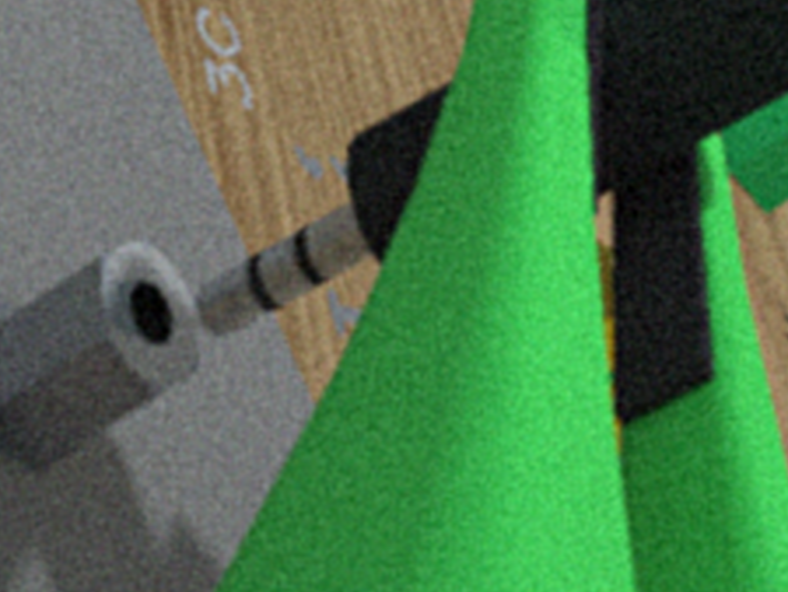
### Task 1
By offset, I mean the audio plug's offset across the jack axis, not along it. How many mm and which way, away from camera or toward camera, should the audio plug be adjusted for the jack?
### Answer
1.2 mm toward the camera.
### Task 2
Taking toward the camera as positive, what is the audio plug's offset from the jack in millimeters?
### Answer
-1.2 mm
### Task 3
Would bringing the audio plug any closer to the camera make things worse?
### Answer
No
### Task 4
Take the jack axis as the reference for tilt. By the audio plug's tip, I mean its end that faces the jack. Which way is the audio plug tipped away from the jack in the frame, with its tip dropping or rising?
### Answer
rising
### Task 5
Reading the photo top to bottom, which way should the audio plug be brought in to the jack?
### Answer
Toward the top
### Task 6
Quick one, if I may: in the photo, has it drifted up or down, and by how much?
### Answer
Down, 1.9 mm
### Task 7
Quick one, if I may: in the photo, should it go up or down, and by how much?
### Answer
Up, 1.9 mm
